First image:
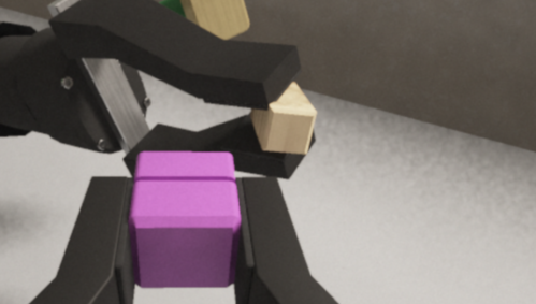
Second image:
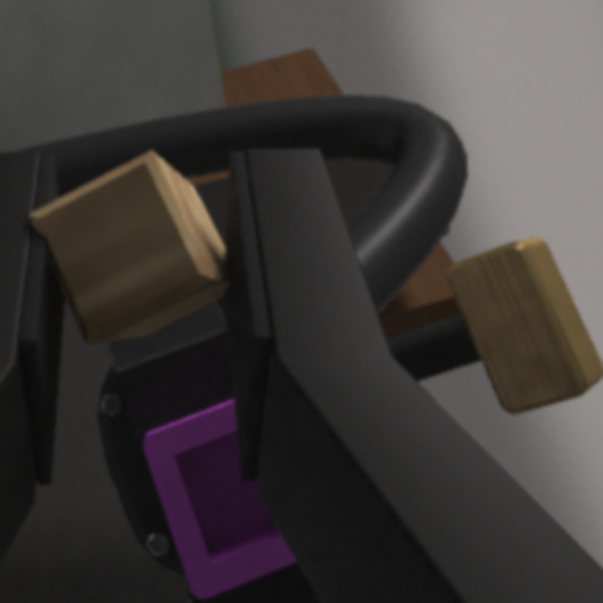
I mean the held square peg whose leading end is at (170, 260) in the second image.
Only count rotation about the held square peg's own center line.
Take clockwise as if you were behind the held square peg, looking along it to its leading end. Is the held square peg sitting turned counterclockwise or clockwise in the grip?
Counterclockwise
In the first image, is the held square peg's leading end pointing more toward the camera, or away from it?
Toward
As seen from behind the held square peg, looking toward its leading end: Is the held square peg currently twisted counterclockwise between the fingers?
Yes
